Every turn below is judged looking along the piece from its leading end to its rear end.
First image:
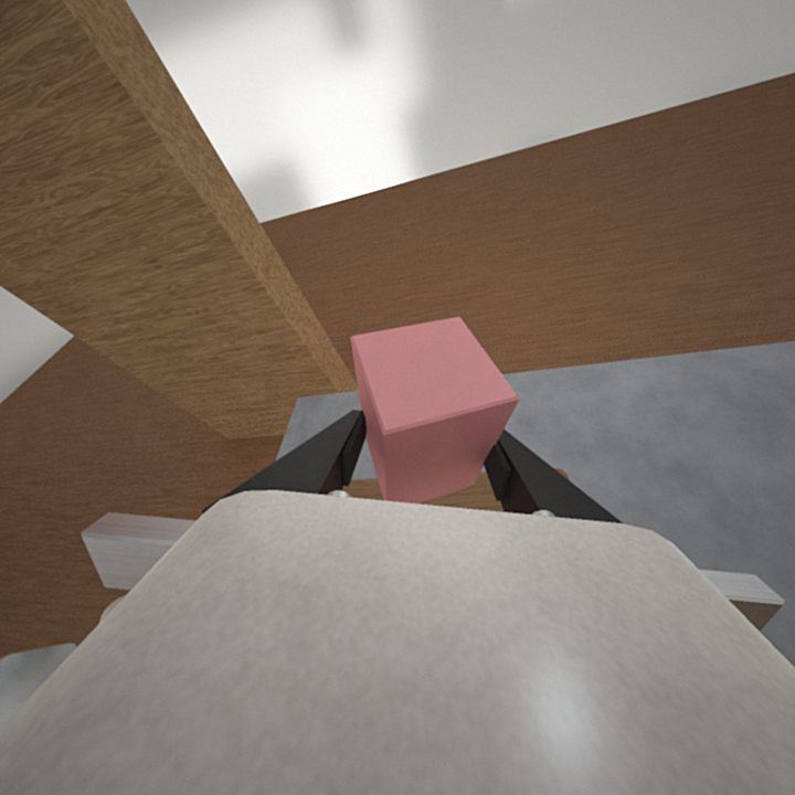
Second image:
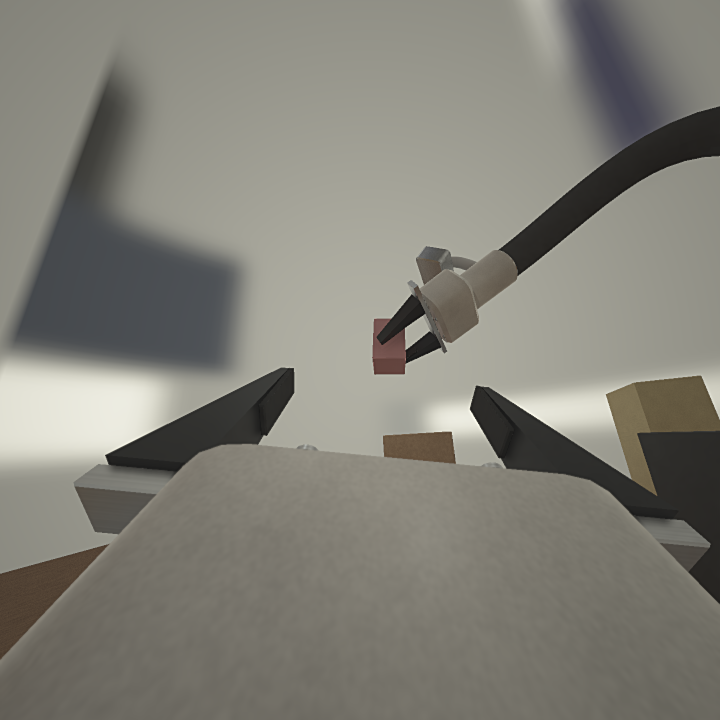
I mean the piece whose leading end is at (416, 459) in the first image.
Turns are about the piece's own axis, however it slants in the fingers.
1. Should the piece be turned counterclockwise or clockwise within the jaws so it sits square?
Counterclockwise
